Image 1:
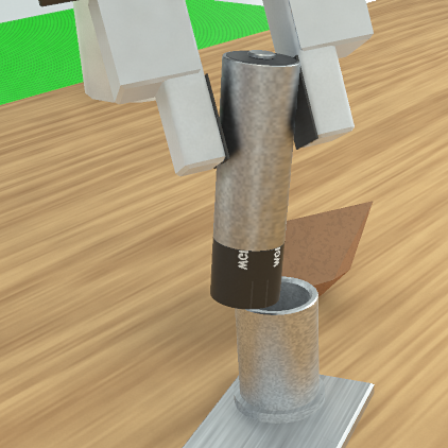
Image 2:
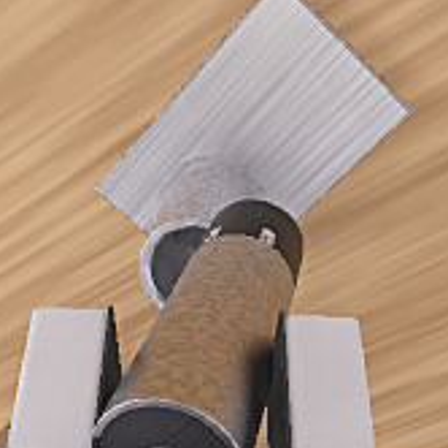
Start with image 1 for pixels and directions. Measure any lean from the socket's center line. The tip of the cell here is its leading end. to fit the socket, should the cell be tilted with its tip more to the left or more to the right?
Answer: right

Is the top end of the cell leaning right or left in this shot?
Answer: Right.

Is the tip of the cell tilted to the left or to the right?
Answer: The tip is tilted to the left.

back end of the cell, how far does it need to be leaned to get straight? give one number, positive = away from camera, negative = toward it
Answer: -3°

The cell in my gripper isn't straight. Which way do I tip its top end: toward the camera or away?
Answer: Toward the camera.

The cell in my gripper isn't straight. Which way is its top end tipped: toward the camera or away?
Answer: Away from the camera.

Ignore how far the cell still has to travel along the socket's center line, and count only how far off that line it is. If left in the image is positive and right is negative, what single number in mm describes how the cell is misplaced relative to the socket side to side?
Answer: +10 mm

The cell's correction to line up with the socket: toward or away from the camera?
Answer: Away
